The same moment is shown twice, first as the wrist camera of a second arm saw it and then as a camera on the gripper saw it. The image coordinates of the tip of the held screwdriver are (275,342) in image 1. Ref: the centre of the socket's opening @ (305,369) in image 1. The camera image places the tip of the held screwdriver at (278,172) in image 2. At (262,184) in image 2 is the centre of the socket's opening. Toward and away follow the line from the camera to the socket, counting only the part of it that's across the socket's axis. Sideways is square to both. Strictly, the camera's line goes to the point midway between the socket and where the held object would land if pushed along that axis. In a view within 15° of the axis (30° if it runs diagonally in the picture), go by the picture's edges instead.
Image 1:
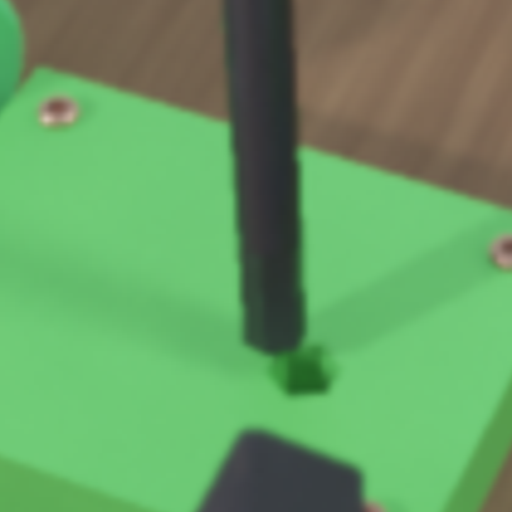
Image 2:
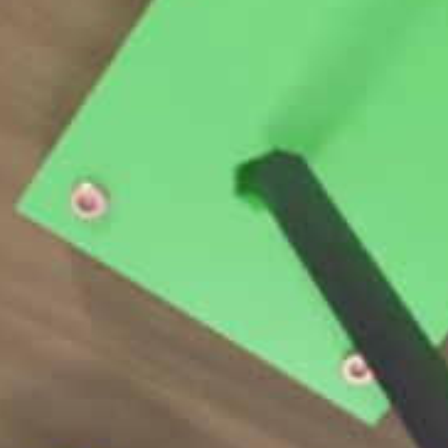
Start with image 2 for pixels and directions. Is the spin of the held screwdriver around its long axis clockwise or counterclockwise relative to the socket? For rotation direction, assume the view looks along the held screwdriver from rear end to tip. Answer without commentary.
counterclockwise
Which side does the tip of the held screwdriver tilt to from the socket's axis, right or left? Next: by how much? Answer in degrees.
left, 22 deg
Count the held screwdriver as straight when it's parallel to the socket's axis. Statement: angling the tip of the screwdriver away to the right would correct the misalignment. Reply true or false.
true
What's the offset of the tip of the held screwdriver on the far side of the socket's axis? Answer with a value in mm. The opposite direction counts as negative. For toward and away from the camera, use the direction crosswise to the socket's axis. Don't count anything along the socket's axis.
-2.7
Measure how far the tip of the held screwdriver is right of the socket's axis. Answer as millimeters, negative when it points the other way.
1.2
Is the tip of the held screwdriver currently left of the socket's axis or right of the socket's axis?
right
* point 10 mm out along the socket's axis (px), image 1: (299,295)
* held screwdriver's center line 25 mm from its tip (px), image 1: (261,79)
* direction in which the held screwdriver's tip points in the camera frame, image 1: [0.00, 0.89, 0.45]
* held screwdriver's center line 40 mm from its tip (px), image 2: (404,362)
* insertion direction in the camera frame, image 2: [-0.07, -0.48, 0.88]
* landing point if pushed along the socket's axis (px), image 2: (280,164)
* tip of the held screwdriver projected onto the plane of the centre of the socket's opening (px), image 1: (276,357)
